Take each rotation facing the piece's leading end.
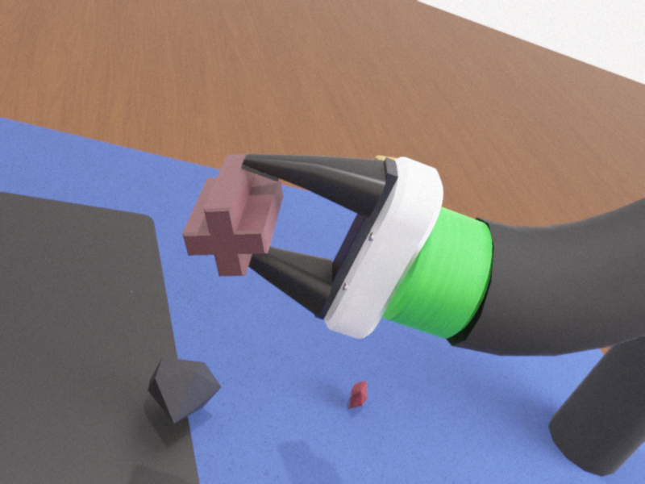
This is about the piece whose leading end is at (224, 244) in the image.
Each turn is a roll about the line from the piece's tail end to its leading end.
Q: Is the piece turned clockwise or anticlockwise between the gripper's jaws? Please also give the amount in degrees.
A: anticlockwise, 28°
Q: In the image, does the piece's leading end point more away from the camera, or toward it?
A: toward
